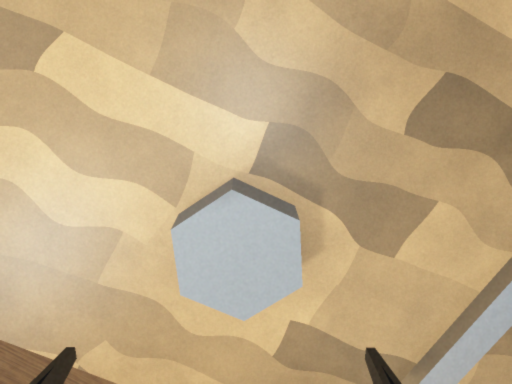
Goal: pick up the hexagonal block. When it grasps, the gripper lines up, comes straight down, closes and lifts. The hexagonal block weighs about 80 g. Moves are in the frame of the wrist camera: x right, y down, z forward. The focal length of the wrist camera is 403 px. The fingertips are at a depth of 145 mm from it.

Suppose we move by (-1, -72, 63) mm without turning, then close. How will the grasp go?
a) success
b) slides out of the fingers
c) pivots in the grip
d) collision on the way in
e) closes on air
e

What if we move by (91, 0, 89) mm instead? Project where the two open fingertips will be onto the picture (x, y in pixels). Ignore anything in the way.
(301, 291) and (479, 291)

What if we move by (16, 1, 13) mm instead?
(130, 341) and (396, 341)

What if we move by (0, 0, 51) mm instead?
(122, 310) and (337, 311)

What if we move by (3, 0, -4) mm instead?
(79, 358) and (376, 358)

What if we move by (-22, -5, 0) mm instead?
(15, 337) and (305, 338)

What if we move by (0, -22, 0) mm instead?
(75, 290) and (365, 291)
